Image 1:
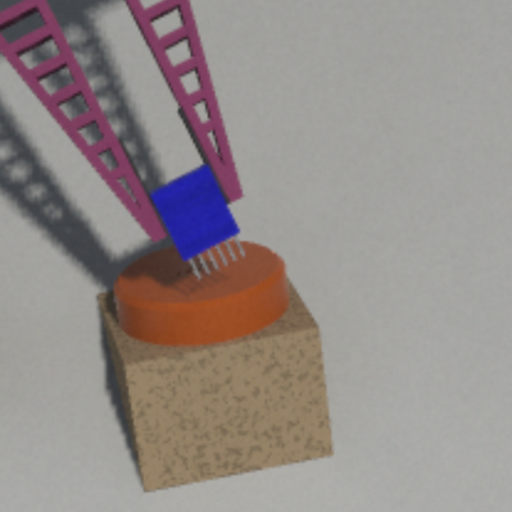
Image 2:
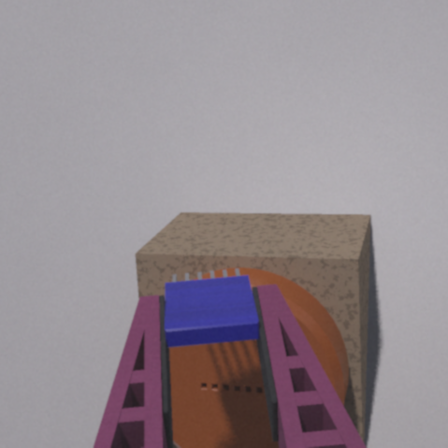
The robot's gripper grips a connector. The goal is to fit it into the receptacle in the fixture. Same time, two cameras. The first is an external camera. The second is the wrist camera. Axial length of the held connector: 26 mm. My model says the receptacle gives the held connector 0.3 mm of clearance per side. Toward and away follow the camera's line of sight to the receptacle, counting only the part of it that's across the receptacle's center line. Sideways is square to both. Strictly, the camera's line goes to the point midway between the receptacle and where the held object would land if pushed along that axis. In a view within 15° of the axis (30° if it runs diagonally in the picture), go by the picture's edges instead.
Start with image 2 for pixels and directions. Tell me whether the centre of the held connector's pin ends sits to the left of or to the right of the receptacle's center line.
Left

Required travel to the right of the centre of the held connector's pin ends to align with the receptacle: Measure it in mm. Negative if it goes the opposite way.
17.3

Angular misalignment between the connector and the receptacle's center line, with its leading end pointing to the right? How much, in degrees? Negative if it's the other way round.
-17

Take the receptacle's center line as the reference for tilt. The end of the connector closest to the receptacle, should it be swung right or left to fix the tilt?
It should be swung right.

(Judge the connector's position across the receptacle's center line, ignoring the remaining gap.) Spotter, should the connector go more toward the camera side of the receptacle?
No

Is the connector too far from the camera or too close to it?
Too close to the camera, by 25.9 mm.
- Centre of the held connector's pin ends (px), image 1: (221, 266)
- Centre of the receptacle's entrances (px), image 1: (202, 268)
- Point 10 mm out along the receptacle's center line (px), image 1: (197, 234)
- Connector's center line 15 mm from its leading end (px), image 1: (197, 216)
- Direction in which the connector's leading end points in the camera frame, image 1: [0.44, 0.83, 0.34]
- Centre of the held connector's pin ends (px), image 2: (205, 273)
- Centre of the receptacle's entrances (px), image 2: (231, 388)
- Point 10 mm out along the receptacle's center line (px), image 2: (220, 409)
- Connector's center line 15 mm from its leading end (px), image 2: (209, 306)
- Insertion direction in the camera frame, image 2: [0.27, -0.21, 0.94]
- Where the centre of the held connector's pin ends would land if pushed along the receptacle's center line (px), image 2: (220, 255)
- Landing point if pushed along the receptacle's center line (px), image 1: (227, 309)
